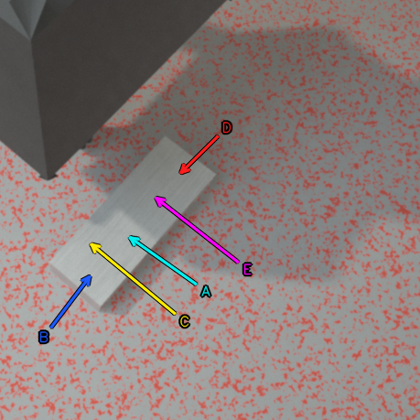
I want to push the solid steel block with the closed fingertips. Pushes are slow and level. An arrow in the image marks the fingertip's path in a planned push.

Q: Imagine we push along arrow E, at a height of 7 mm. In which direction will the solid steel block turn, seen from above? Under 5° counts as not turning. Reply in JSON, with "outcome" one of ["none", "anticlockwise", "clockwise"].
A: {"outcome": "anticlockwise"}
